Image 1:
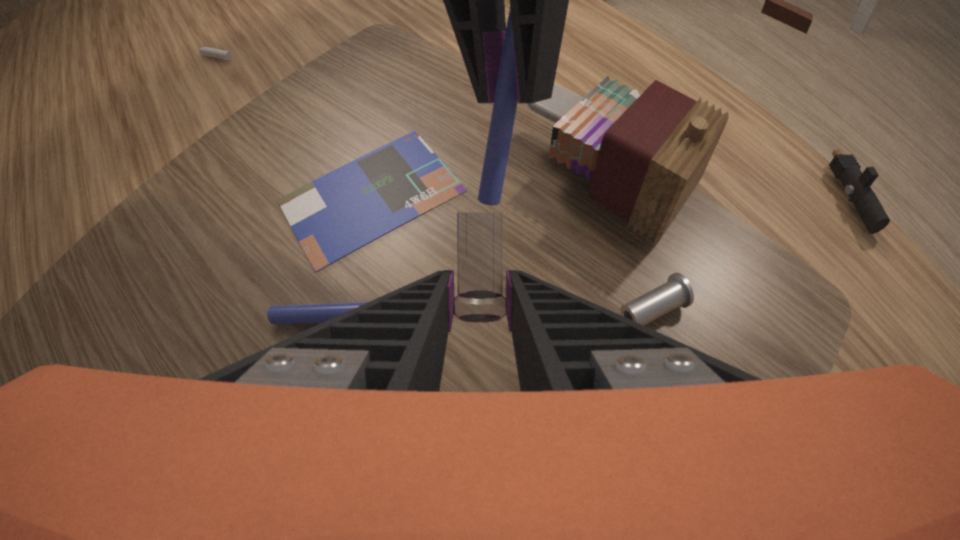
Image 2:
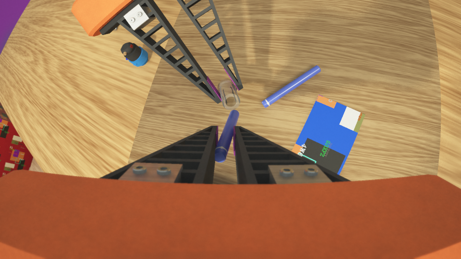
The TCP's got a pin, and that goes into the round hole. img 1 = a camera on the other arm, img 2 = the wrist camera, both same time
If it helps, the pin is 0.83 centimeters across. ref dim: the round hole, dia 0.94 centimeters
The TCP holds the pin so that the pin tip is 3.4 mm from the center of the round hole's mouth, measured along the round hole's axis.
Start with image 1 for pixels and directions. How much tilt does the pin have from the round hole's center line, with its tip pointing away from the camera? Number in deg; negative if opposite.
13
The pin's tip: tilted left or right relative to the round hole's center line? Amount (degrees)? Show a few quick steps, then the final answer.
Tip at [488, 203]
50 mm back along its center line: [511, 65]
If it were straight, that would be at [487, 68]
The difference has a component of 23.1 px right
At about 2.81 px/mm, that's 23.1 / 2.81 = 8.2 mm
Its rear end leans asin(8.2 / 50) = 9° that way, so its tip points left
Answer: Left, 9°
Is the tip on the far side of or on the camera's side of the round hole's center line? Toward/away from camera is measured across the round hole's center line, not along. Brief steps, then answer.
Image 1: tip at [488, 203], round hole at [479, 212]
Image 2: tip at [234, 113], round hole at [231, 102]
Let g be the gap along the axis, d the offset away from image 1's camera, and s the offset to the right in image 1
s ≈ 3.1 mm
In image 1 it looks 3.3 mm out along the axis: 1.0 g = 3.3
In image 2 it looks 10.7 mm out along the axis: 0.43 g + 0.87 d + 0.25 s = 10.7
Solving: g = 3.3 mm, d = 9.8 mm
Answer: Far side
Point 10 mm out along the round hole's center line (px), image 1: [479, 183]
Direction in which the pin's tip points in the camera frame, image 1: [-0.16, 0.93, 0.33]
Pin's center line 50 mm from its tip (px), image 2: [225, 139]
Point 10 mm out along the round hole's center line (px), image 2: [232, 107]
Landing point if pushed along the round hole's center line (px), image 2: [234, 112]
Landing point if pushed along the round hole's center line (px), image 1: [488, 212]
